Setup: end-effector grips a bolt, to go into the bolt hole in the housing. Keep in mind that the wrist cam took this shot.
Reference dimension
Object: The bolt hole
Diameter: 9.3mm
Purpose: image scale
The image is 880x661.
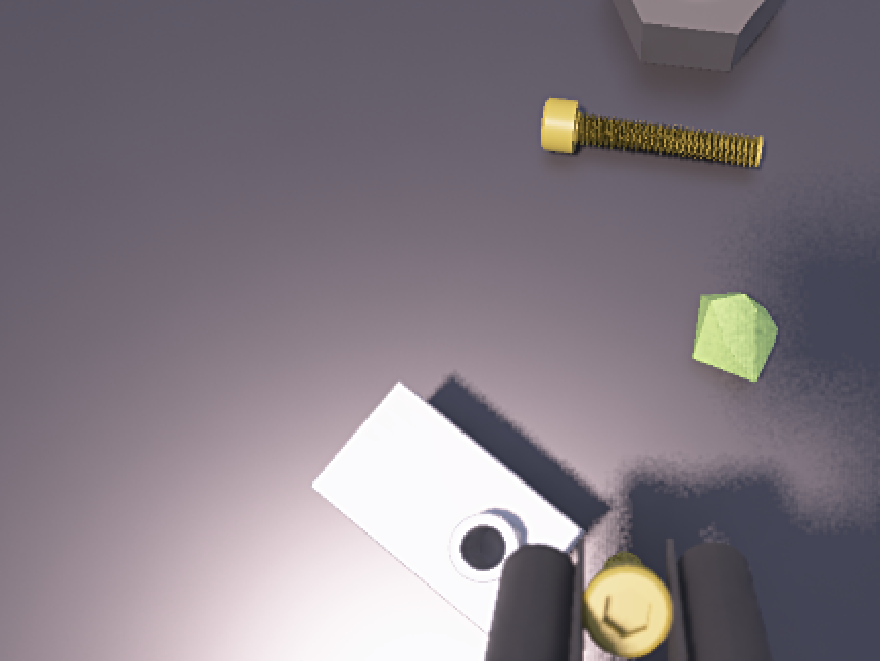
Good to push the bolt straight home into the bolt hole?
Not yet. Tilt the bolt's back end 4° up in the image, pivoting on its tip. Move the bolt 27.3 mm left and 4.6 mm up in the image. Then slide it straight in.

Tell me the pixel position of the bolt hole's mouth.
x=483, y=547

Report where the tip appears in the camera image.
x=623, y=573

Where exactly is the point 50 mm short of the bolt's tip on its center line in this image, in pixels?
x=626, y=610

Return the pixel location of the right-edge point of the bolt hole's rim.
x=506, y=547

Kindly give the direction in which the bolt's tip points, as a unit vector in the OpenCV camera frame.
[0.00, 0.05, 1.00]

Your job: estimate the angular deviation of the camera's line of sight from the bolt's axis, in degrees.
6°

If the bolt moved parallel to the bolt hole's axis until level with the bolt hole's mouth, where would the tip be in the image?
x=622, y=571
